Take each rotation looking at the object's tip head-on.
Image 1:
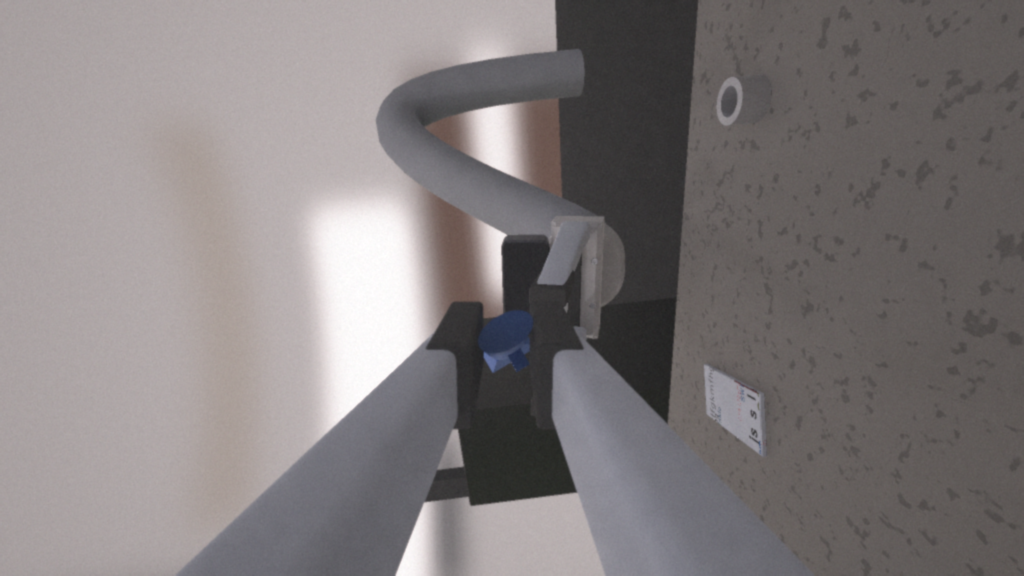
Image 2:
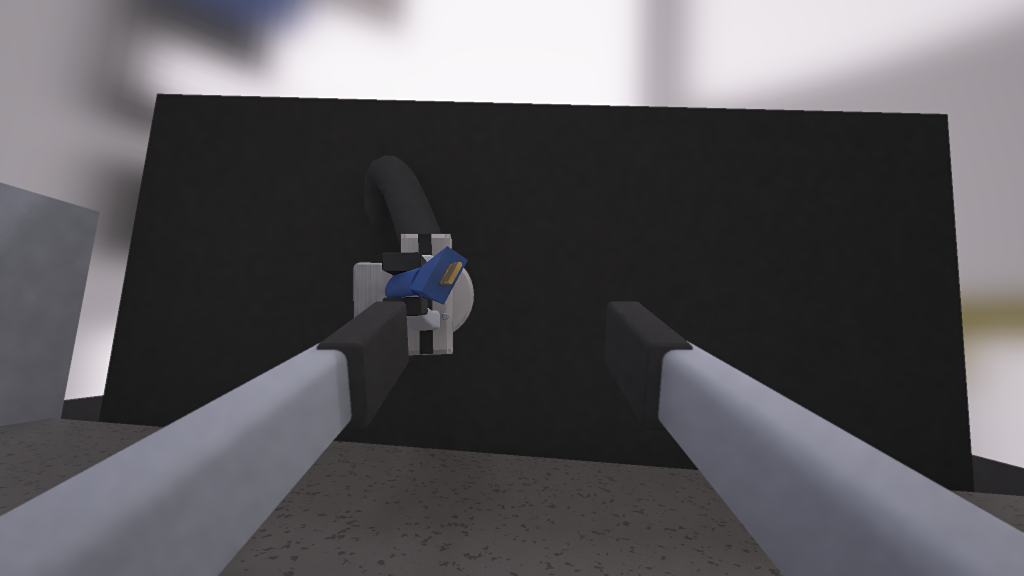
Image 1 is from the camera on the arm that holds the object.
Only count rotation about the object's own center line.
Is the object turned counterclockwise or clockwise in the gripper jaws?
clockwise

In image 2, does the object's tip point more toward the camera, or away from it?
toward

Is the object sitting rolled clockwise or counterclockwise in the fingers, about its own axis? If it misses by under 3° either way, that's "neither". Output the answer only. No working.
clockwise
